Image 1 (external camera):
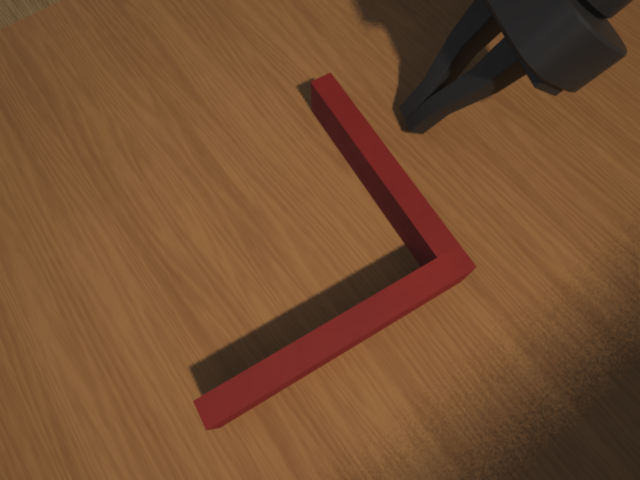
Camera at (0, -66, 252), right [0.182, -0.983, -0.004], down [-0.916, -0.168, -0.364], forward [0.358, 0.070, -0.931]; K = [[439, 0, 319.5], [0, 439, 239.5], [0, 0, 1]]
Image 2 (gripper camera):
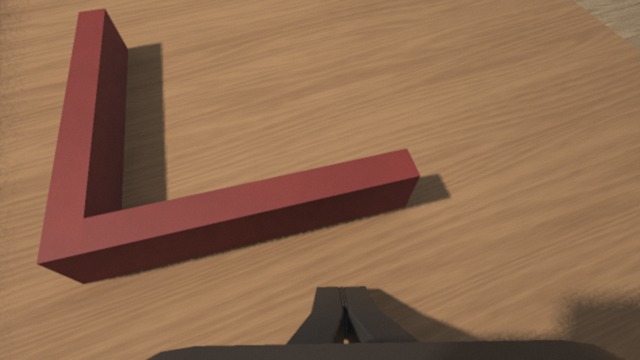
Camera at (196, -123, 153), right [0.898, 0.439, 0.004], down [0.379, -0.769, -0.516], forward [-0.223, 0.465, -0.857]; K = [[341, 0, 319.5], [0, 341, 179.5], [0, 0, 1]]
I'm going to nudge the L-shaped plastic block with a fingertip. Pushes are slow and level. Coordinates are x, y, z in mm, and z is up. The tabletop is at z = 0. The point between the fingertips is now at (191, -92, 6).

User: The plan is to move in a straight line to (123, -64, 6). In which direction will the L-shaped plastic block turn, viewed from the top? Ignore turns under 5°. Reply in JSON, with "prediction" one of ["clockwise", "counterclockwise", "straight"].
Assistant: {"prediction": "counterclockwise"}

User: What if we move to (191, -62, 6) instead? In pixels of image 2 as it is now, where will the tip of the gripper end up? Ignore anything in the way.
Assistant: (367, 240)

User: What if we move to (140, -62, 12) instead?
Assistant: (269, 190)
